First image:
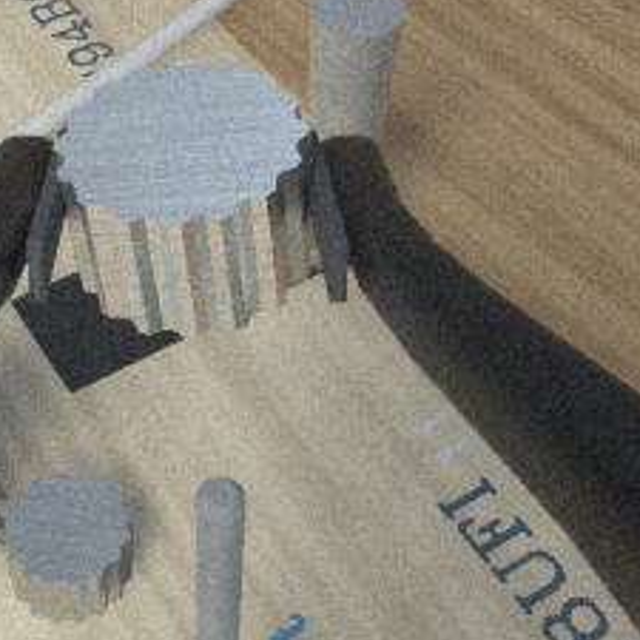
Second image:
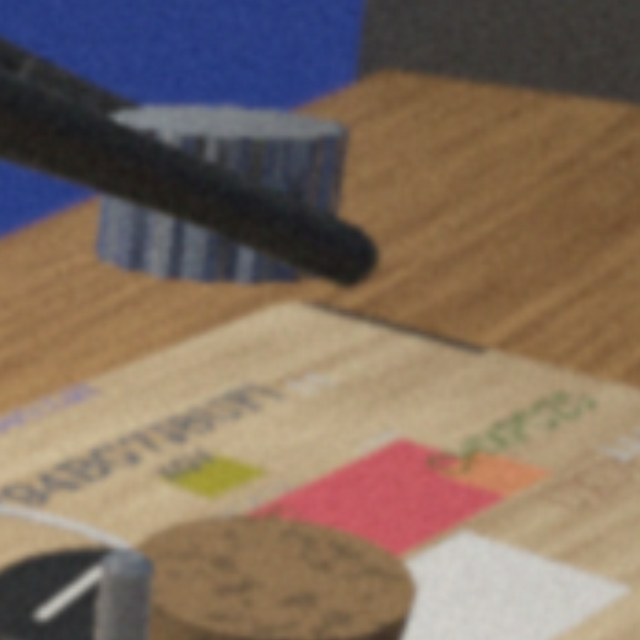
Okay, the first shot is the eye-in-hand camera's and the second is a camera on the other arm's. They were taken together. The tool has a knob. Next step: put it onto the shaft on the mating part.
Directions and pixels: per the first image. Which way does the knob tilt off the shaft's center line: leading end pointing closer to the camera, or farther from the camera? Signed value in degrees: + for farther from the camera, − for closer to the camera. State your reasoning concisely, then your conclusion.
If it were straight, the knob would be seen about 41° from end-on
It's seen about 46° from end-on
Its back end leans 46 - 41 = 5° farther from the camera, so its leading end points closer to the camera
Answer: -5
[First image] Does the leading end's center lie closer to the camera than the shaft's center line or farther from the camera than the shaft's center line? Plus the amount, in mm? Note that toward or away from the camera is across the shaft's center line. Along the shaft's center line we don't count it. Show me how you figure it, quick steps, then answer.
The first image: leading end at (196, 247), shaft at (220, 493)
The second image: leading end at (211, 261), shaft at (128, 555)
Let g be the gap along the axis, d the offset away from the first image's camera, and s the offset to the right in the first image
s ≈ -3.0 mm
In the first image it looks 23.1 mm out along the axis: 0.53 g + 0.85 d + 0.01 s = 23.1
In the second image it looks 30.7 mm out along the axis: 0.9 g + 0.15 d - 0.41 s = 30.7
Solving: g = 31.5 mm, d = 7.6 mm
Answer: 7.6 mm farther
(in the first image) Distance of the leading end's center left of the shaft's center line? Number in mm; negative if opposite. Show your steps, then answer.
Leading end at (196, 247), shaft at (220, 493)
Gap along the axis ≈ 31.5 mm
Pushed straight on, it lands at (195, 433)
Its miss has a component of 26.6 px left
Scale that way ≈ 9.01 px/mm
Offset = 26.6 / 9.01 = 3.0 mm
Answer: 3.0
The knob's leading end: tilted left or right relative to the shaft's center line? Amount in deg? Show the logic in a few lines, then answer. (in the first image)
Leading end at (196, 247)
10 mm back along its center line: (185, 171)
If it were straight, that would be at (196, 176)
The difference has a component of 12.1 px left
At about 10.74 px/mm, that's 12.1 / 10.74 = 1.1 mm
Its back end leans asin(1.1 / 10) = 6° that way, so its leading end points right
Answer: 6° right
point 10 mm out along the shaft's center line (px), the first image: (222, 441)
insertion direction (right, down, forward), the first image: [0.00, 0.73, 0.69]
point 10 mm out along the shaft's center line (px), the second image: (134, 470)
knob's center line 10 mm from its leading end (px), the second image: (222, 163)
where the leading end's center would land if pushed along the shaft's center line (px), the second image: (187, 537)
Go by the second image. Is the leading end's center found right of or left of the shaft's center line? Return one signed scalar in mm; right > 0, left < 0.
6.0
